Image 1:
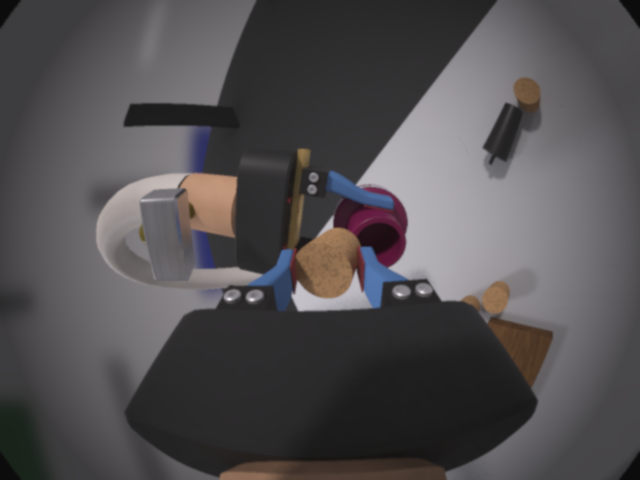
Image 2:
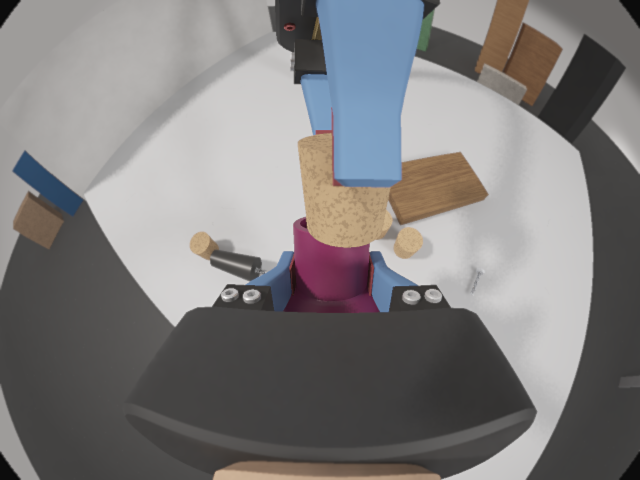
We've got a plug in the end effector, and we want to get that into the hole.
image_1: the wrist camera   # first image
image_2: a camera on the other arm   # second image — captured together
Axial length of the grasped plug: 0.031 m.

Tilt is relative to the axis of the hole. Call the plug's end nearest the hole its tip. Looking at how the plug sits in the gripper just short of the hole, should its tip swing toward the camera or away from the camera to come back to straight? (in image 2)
Its tip should swing 15.7° toward the camera.
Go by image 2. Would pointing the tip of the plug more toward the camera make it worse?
No
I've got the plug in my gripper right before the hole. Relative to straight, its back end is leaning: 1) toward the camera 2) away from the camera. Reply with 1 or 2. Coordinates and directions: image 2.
1
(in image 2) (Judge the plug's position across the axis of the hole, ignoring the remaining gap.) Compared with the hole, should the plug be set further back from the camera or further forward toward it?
Further back
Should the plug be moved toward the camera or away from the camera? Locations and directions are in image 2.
away from the camera
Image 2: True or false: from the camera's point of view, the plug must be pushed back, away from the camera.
True
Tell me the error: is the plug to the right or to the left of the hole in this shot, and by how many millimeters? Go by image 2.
To the right, 5.5 millimeters
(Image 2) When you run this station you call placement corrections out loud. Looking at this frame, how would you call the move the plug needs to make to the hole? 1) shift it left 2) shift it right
1
